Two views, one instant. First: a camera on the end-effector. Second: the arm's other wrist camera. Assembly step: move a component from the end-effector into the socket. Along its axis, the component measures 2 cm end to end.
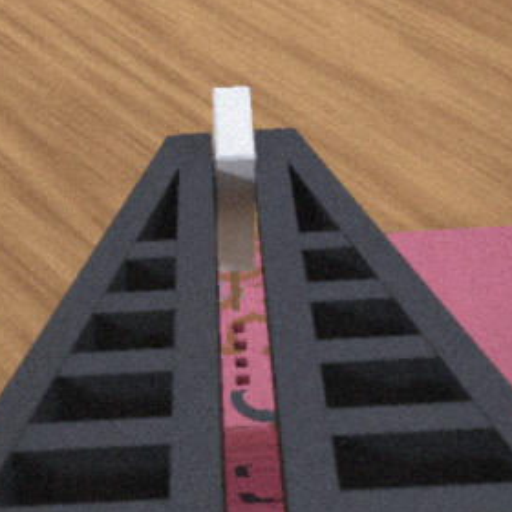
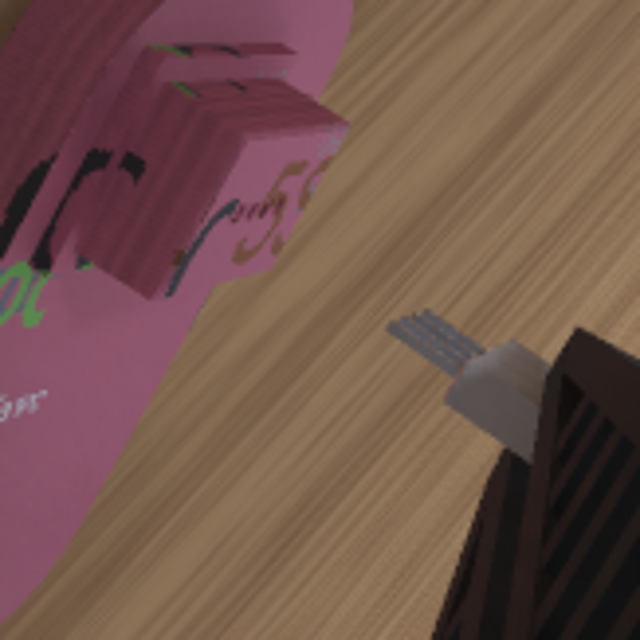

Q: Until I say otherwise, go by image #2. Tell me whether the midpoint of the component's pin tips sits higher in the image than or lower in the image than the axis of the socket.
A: lower
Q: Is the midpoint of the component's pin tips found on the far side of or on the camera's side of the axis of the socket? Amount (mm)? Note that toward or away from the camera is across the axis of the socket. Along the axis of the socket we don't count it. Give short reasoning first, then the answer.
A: Image #2: leading end at (406,318), socket at (259,210)
Image #1: leading end at (234,280), socket at (240,353)
Let g be the gap along the axis, d the offset away from image #2's camera, and s the offset downward in image #2
s ≈ 0.8 mm
In image #2 it looks 12.4 mm out along the axis: 0.96 g + 0.28 d = 12.4
In image #1 it looks 7.0 mm out along the axis: 0.71 g + 0.68 d - 0.17 s = 7.0
Solving: g = 14.2 mm, d = -4.3 mm
Answer: camera's side, 4.3 mm
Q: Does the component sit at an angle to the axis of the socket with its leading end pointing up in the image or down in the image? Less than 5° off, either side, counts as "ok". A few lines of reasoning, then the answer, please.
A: Leading end at (406,318)
10 mm back along its center line: (524,400)
If it were straight, that would be at (527,396)
The difference has a component of 5.1 px down in the image
At about 14.68 px/mm, that's 5.1 / 14.68 = 0.3 mm
Its back end leans asin(0.3 / 10) = 2° that way, so its leading end points up in the image
Answer: ok
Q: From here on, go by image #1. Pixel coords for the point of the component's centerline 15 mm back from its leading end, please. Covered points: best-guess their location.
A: (233,161)
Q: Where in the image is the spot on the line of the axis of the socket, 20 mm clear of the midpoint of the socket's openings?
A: (233,207)
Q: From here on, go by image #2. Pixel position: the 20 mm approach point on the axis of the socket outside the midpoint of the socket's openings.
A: (490,359)
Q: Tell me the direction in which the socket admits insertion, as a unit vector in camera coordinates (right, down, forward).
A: [-0.83, -0.53, 0.17]
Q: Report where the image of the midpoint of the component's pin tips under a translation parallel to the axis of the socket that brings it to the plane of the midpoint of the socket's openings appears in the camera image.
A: (238,210)
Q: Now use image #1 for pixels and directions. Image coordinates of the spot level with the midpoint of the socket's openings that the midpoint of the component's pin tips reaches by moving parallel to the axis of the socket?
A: (239,383)
